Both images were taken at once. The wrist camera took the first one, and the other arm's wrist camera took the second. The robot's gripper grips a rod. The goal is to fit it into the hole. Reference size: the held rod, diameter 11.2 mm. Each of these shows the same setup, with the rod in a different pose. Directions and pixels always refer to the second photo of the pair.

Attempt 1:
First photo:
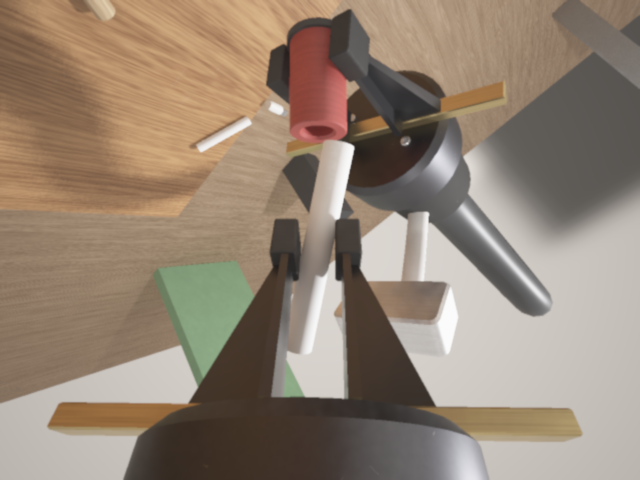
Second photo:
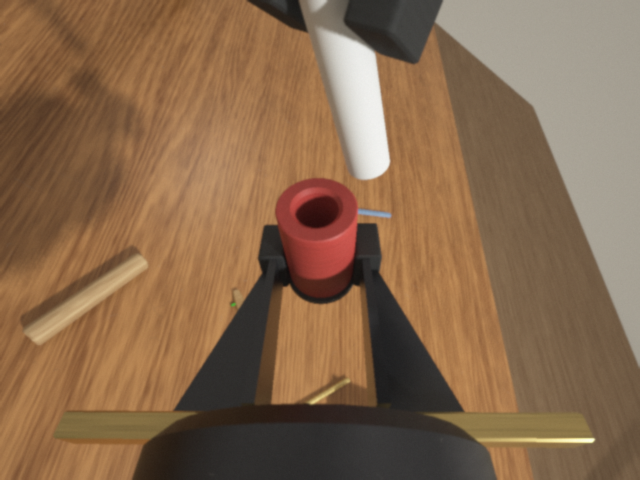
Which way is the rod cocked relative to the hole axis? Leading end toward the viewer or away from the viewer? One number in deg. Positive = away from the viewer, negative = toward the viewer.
0
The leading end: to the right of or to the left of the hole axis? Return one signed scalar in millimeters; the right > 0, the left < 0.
14
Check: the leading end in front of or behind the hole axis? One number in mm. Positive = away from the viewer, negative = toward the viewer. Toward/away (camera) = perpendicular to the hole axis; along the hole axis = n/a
7
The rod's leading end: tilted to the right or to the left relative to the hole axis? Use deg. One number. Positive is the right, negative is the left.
14
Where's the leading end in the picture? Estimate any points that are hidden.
(368, 163)
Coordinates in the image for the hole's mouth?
(316, 207)
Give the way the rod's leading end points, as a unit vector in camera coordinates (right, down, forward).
[0.27, 0.54, 0.80]
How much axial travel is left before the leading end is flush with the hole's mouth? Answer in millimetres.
10 mm

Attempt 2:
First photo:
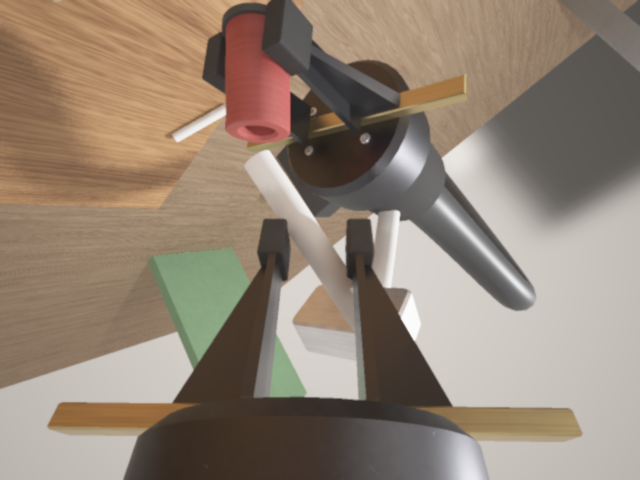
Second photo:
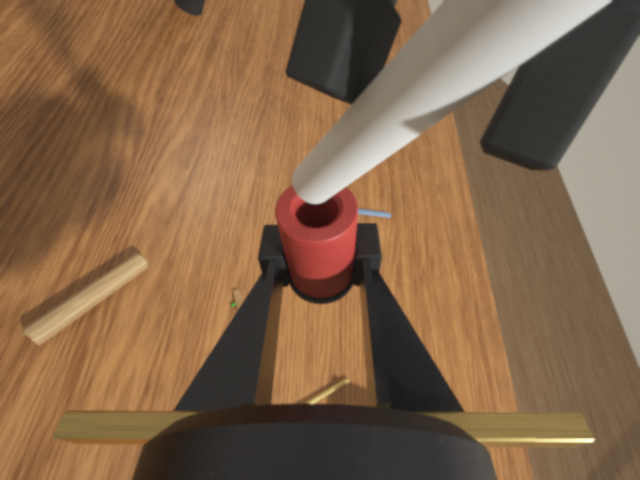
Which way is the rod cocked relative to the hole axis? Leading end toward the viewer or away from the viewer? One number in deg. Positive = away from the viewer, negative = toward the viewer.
24
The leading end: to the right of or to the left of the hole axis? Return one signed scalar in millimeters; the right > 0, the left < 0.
0
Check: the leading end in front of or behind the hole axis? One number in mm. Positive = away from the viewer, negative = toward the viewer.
0
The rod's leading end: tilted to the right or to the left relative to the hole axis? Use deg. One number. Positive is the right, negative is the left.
-25
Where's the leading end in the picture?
(312, 182)
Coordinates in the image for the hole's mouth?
(316, 207)
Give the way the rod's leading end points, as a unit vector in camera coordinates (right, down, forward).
[-0.42, 0.18, 0.89]
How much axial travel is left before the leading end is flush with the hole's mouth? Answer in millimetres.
10 mm

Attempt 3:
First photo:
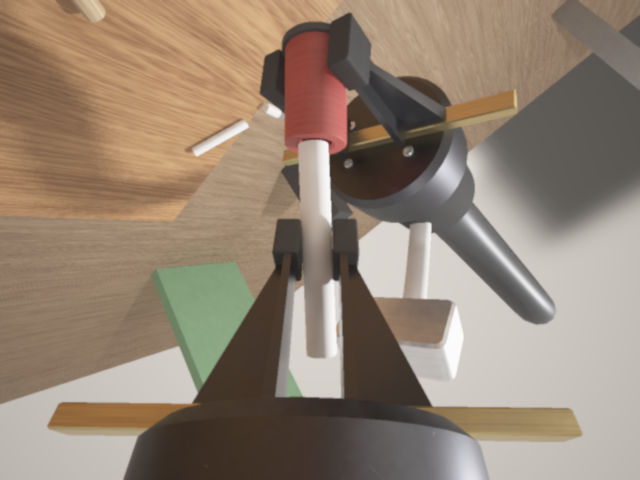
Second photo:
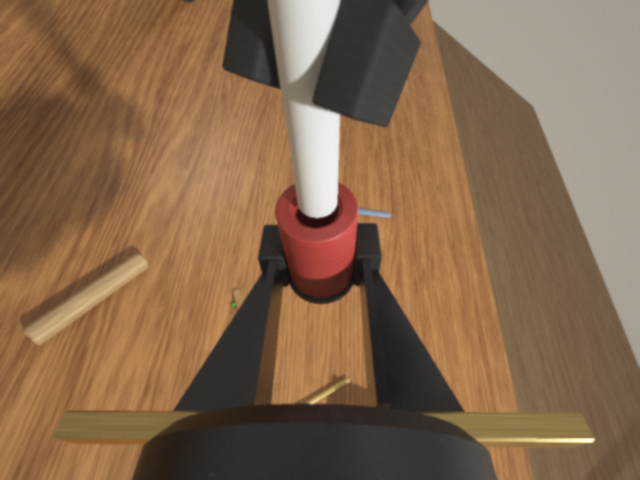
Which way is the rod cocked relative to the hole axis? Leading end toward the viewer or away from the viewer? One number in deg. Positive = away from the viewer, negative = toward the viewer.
3
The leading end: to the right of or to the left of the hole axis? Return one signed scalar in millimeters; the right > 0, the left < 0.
0
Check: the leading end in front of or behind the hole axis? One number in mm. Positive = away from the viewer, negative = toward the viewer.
2
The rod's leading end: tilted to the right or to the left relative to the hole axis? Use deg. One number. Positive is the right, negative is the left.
-1
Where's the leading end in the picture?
(317, 201)
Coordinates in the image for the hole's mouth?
(316, 207)
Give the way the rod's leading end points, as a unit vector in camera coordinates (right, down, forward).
[0.02, 0.50, 0.87]
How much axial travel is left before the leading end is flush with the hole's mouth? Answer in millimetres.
0 mm

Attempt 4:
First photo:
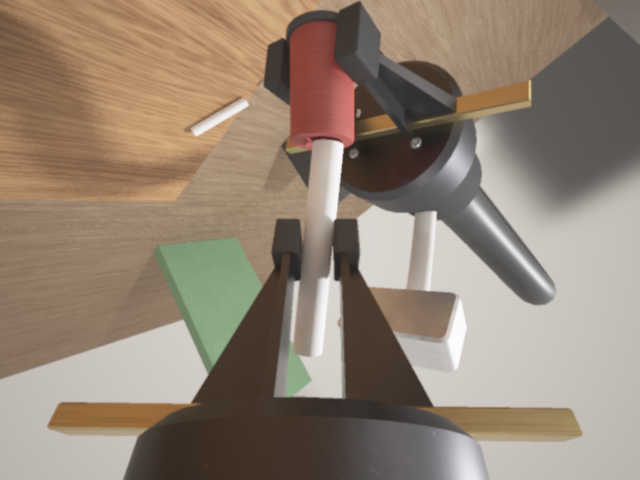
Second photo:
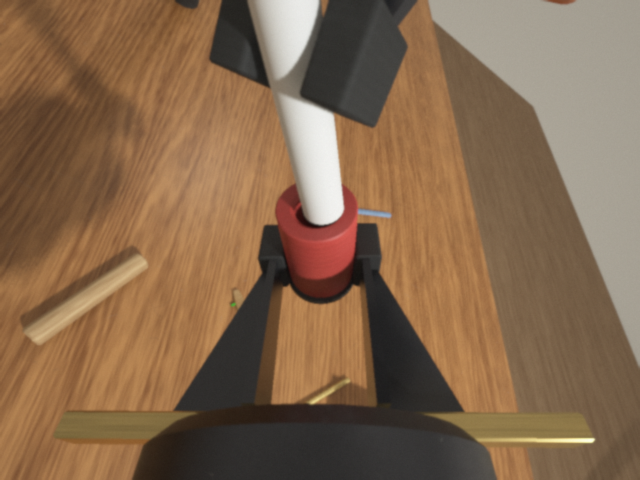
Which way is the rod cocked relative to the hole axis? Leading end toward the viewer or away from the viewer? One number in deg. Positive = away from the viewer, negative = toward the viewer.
-3
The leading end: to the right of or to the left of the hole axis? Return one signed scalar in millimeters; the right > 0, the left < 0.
2
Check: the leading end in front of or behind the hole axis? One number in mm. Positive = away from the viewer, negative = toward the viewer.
-1
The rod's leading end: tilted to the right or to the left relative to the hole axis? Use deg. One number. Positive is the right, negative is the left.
5
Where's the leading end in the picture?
(323, 208)
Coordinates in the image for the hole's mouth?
(316, 207)
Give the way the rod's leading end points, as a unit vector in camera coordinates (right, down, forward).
[0.12, 0.58, 0.80]
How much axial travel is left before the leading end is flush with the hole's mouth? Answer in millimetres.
1 mm
